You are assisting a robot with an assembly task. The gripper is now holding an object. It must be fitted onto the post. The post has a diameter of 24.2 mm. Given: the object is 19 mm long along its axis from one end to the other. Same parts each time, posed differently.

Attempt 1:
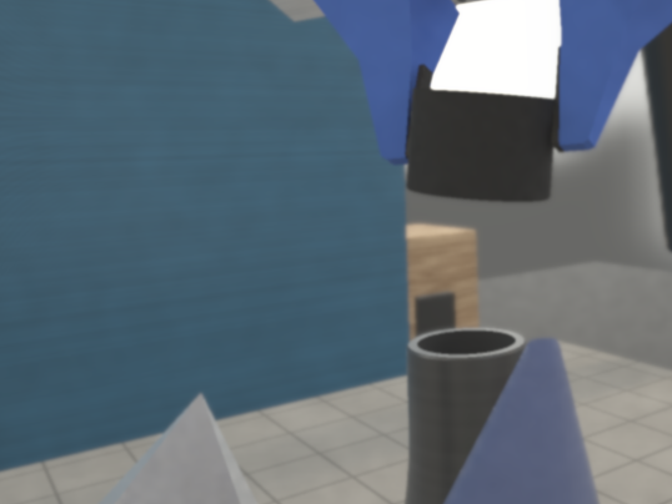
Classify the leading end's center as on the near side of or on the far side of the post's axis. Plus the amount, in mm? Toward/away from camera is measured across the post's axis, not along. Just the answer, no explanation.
Near side, 5.0 mm
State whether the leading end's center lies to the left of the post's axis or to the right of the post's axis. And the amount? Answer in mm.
Right, 3.3 mm
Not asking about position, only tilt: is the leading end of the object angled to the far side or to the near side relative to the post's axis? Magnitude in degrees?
Far side, 2.6 degrees
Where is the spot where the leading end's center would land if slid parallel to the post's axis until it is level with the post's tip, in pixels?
(483, 347)

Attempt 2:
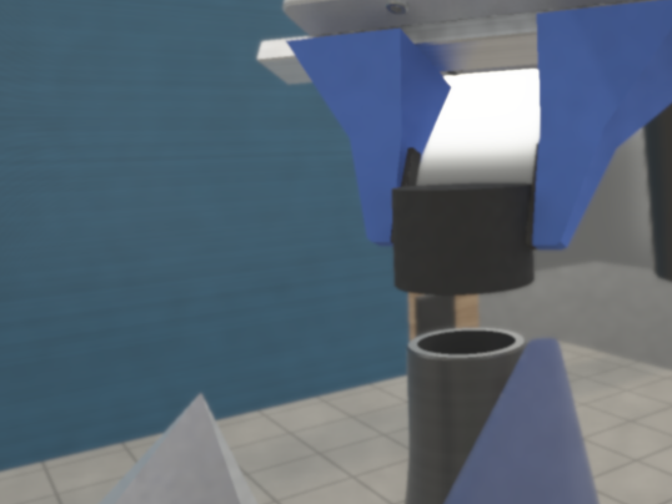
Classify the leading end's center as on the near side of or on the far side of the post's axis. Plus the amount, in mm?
0.0 mm
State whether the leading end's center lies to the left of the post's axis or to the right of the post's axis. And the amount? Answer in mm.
0.0 mm
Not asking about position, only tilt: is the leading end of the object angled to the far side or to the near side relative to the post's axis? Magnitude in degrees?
0.0 degrees
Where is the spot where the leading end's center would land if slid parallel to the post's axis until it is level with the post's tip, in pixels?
(466, 341)

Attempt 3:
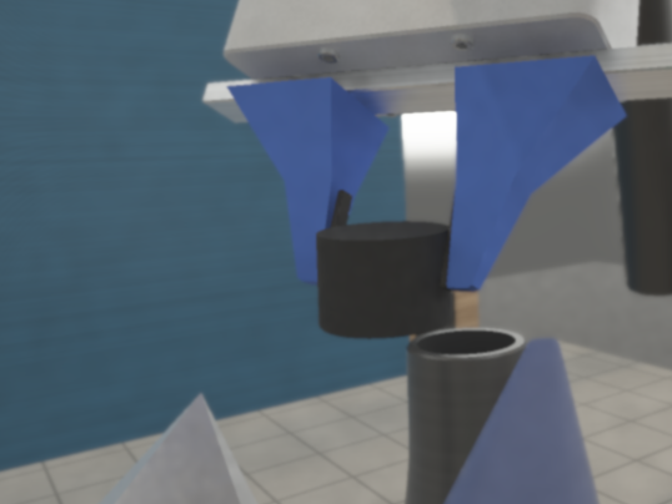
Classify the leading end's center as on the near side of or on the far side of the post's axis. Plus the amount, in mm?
Far side, 11.1 mm
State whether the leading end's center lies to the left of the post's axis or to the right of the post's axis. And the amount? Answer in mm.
Left, 16.3 mm
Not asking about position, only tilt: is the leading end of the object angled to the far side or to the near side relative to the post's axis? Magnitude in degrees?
Far side, 2.3 degrees
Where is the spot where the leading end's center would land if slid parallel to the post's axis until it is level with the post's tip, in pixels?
(386, 333)

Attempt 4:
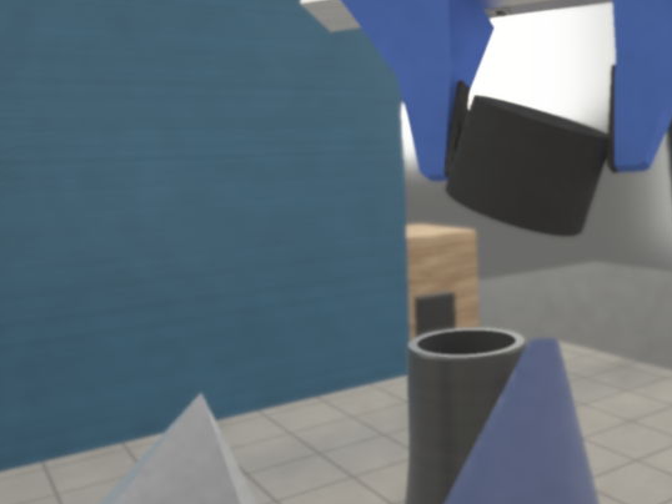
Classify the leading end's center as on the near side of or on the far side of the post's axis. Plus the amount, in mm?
Near side, 4.2 mm
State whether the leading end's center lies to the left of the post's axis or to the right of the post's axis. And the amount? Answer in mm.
Right, 10.1 mm
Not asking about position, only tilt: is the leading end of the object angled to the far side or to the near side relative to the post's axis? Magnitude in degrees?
Far side, 8.9 degrees
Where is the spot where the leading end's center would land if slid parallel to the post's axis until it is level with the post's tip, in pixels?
(518, 345)

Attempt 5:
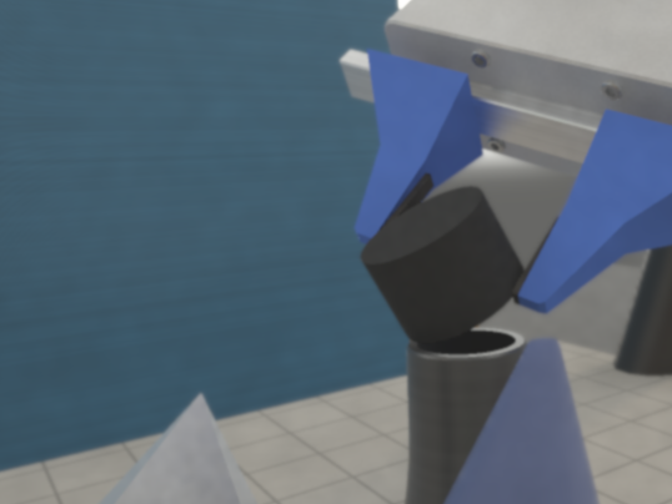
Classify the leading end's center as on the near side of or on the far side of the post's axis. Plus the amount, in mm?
Far side, 7.0 mm
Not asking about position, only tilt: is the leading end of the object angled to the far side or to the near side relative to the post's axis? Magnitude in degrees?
Far side, 15.1 degrees
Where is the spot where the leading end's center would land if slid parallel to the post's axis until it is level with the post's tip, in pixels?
(466, 333)

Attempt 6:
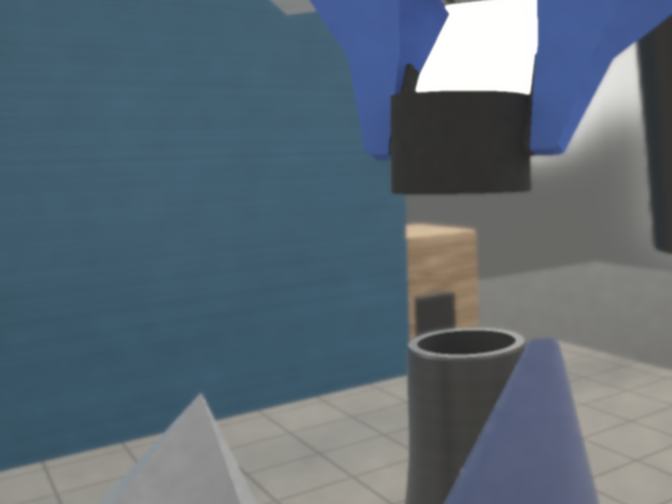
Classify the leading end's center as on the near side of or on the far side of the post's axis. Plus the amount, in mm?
Near side, 0.1 mm
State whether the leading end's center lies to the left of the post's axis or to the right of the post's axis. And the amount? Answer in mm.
0.0 mm
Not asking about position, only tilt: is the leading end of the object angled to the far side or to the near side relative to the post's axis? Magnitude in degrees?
Near side, 1.2 degrees
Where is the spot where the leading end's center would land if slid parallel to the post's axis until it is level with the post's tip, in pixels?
(466, 341)

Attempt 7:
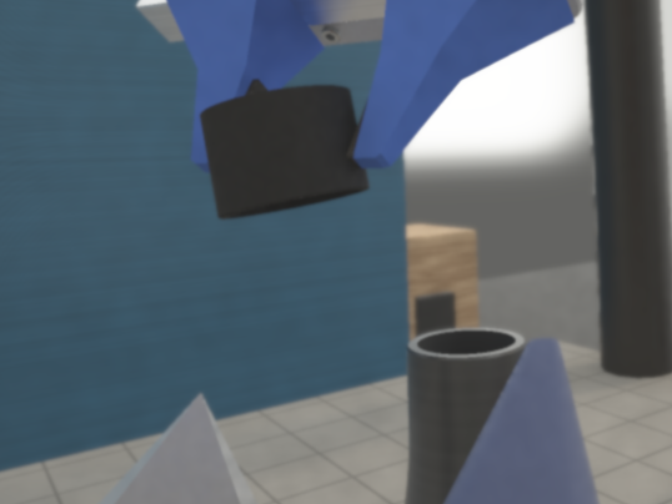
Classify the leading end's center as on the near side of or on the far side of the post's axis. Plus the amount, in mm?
Near side, 5.4 mm
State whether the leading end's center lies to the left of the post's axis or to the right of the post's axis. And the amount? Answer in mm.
Left, 31.9 mm
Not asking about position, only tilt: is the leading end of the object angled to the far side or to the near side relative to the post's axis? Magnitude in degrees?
Near side, 5.9 degrees
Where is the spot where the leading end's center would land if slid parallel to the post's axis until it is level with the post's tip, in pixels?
(300, 360)
